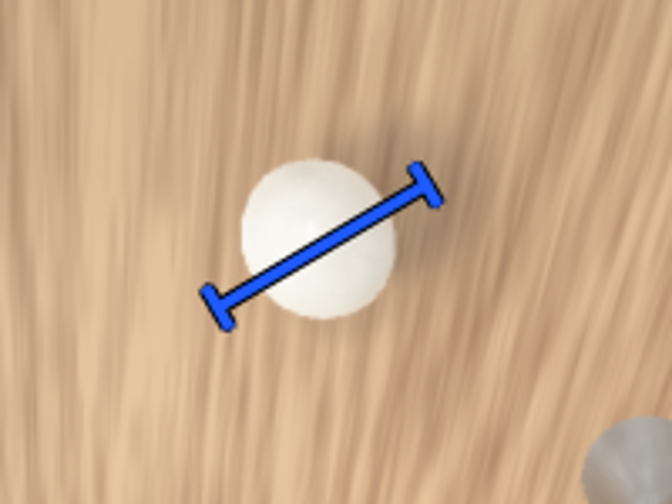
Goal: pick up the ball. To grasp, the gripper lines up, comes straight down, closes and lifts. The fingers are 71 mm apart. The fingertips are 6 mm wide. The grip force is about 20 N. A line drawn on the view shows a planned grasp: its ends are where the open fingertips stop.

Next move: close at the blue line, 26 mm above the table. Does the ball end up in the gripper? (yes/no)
yes
